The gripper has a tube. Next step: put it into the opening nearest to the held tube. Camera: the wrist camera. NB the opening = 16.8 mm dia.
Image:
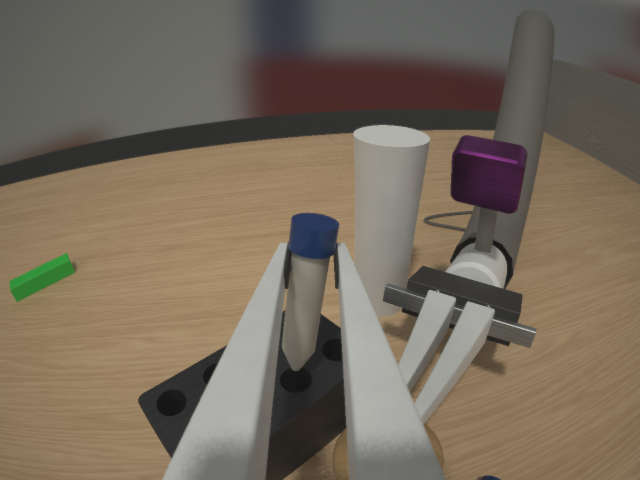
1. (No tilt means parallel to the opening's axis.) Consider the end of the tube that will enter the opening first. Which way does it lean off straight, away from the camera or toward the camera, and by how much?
Toward the camera, 8°
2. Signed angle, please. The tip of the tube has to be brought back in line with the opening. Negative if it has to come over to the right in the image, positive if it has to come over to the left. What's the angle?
-10°
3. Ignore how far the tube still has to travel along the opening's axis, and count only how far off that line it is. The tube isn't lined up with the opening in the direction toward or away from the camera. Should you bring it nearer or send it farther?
Nearer
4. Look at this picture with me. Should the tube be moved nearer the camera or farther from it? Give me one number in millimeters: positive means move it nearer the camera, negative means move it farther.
+3 mm
